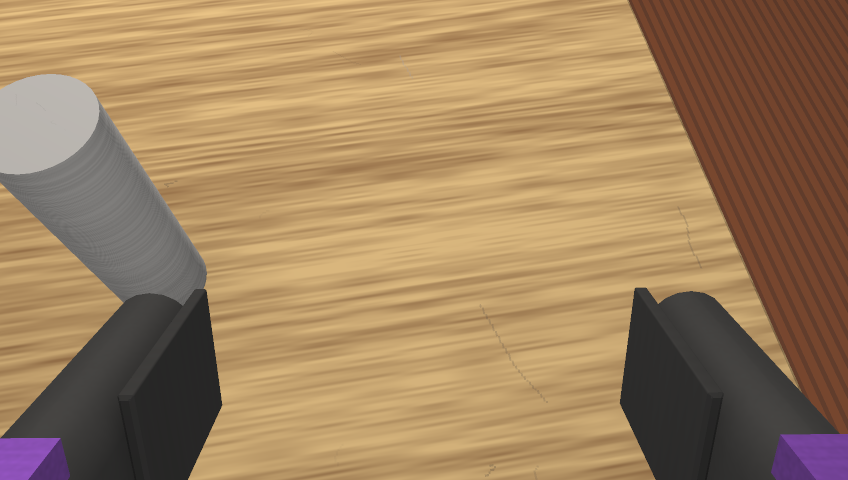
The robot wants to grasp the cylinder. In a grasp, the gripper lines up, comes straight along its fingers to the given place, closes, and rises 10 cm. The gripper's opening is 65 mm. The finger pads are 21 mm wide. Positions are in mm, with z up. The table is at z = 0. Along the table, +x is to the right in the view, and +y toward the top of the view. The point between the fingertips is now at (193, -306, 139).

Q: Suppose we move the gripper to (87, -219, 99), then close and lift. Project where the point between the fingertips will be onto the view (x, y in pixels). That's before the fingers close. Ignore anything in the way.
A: (35, 91)

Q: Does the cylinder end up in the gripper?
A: Yes

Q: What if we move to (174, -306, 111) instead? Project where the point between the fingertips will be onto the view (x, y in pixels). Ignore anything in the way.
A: (325, 394)

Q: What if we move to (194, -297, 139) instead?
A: (429, 294)

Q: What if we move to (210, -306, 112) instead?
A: (509, 392)
